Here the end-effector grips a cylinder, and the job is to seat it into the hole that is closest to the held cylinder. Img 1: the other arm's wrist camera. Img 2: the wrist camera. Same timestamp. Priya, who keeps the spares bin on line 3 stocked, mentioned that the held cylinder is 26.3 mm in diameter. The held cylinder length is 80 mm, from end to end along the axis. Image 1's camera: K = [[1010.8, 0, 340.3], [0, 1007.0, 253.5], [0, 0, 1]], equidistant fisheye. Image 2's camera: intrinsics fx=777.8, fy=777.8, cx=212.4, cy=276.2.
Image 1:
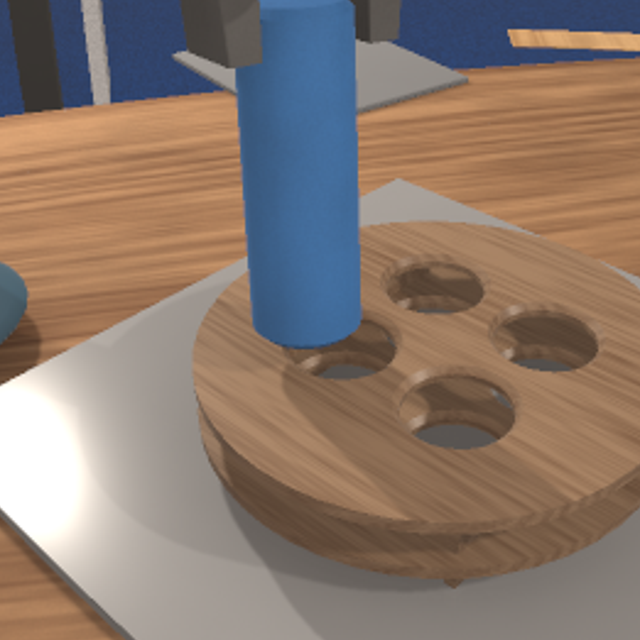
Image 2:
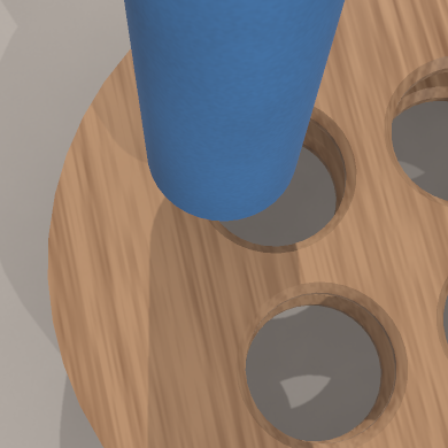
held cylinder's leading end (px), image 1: (307, 326)
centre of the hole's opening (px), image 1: (342, 341)
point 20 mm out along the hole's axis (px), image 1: (341, 274)
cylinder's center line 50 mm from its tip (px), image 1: (298, 129)
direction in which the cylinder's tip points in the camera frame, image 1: [0.03, 0.91, 0.42]
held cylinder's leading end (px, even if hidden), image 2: (221, 155)
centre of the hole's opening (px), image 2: (274, 173)
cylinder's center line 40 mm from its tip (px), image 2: (231, 21)
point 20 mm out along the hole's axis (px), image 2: (279, 135)
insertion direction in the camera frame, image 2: [0.04, 0.18, 0.98]
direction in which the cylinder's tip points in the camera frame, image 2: [-0.02, 0.28, 0.96]
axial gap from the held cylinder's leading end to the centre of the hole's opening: 8 mm
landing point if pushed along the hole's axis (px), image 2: (222, 169)
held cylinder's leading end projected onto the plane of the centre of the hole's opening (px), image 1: (308, 353)

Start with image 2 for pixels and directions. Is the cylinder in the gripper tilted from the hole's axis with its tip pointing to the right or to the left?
left

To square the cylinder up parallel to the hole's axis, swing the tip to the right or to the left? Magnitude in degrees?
right, 2.9°

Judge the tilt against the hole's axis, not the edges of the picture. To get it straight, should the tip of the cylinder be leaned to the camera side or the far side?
Lean it 5.9° to the far side.

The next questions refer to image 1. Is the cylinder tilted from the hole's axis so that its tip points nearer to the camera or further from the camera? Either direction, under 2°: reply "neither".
nearer

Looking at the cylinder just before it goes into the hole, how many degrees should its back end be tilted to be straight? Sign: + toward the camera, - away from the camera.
+6.5°
